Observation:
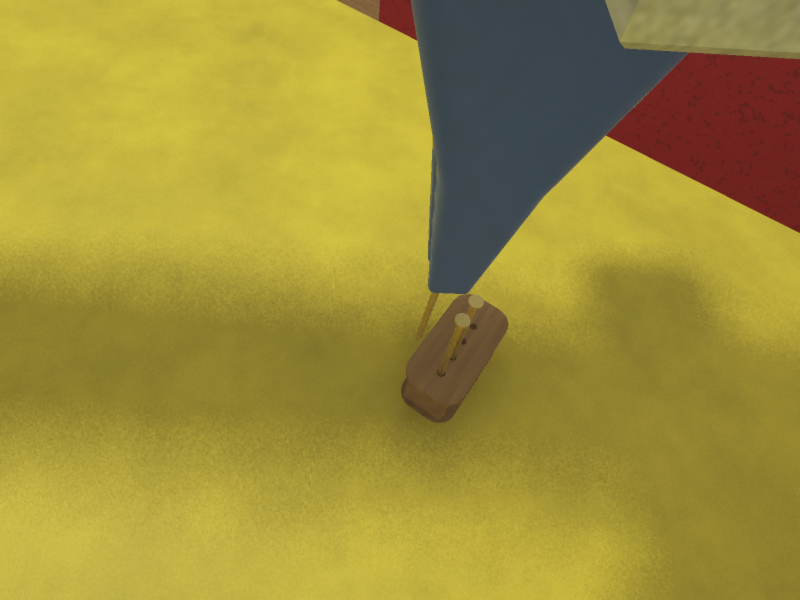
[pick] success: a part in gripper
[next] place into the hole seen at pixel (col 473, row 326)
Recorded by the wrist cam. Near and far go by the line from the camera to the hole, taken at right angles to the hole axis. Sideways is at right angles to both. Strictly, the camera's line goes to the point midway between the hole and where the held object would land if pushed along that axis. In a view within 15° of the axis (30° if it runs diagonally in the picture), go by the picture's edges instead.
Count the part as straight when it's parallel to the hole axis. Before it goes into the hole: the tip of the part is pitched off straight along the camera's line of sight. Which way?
Toward the lens

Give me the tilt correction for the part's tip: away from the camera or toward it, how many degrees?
Away from the camera, 5°

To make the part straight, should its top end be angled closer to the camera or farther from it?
It should be angled closer to the camera.

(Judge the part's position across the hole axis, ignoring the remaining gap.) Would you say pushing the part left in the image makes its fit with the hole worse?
Yes

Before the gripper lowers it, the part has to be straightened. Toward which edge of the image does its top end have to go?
Left

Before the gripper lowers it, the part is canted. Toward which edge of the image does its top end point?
Right

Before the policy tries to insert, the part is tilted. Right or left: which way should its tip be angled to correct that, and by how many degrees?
Right, 3 degrees

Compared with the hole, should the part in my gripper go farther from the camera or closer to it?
It should go farther from the camera.
